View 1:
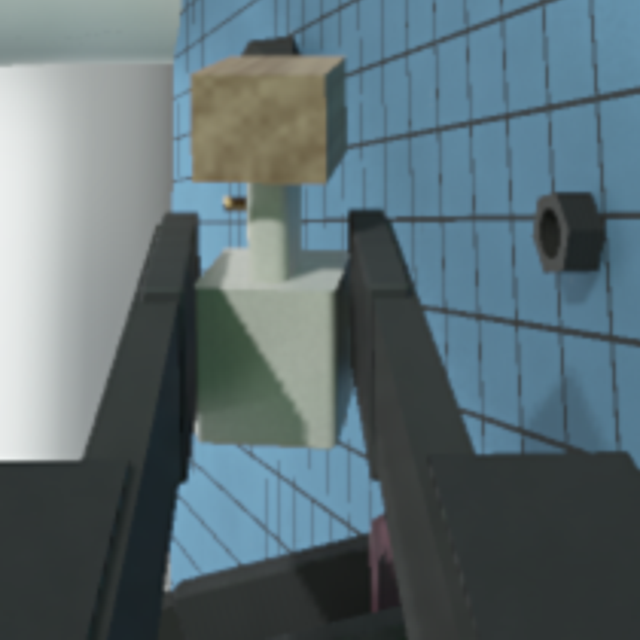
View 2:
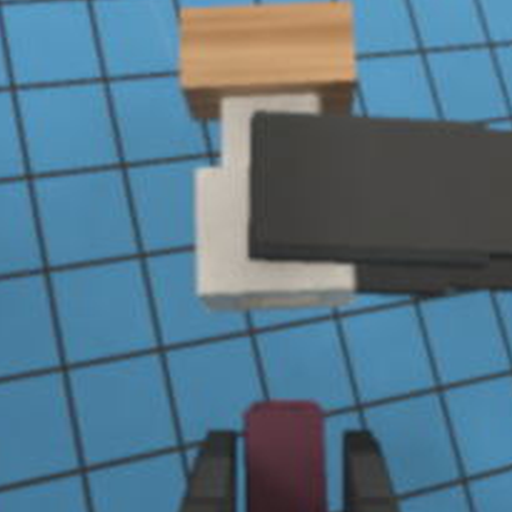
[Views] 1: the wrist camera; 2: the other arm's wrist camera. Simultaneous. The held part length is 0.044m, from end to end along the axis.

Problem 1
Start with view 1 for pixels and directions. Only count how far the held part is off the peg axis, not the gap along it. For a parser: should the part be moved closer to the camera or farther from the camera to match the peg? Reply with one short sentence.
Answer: It should be moved closer to the camera.
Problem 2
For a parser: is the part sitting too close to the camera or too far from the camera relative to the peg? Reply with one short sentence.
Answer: It is too far from the camera.
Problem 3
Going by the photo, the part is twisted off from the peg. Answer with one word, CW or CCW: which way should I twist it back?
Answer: CCW
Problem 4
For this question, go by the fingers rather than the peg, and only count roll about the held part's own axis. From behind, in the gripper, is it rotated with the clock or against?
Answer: with
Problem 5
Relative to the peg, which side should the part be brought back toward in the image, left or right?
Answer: Right
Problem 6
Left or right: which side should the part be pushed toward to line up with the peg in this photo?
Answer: right
